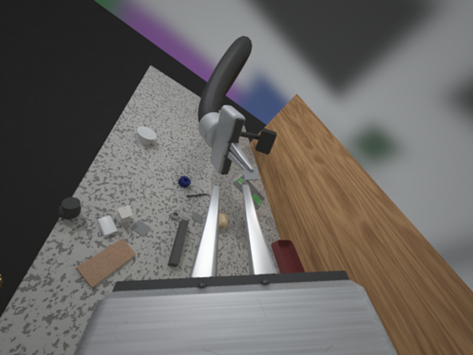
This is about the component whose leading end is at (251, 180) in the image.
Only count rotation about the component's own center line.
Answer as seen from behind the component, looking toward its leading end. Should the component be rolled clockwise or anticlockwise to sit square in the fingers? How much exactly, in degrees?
Anticlockwise, 19°
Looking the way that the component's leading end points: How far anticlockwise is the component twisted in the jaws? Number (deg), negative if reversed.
-19
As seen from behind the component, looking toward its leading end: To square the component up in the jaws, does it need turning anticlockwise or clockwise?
Anticlockwise
